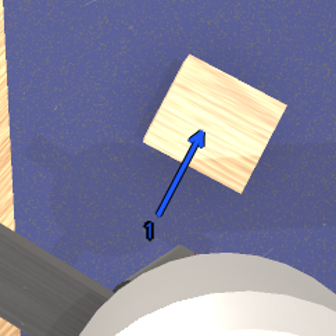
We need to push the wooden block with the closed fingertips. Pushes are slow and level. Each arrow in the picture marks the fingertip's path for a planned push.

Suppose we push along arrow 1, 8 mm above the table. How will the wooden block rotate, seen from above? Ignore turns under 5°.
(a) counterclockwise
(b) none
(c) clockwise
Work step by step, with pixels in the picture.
The push goes from [158, 214] to [201, 133].
In the picture, it goes mostly up.
The center of mass is at [209, 122].
The push's line passes through the center of mass.
Pushing up, through the center of mass, slides it with almost no turn.
Answer: b
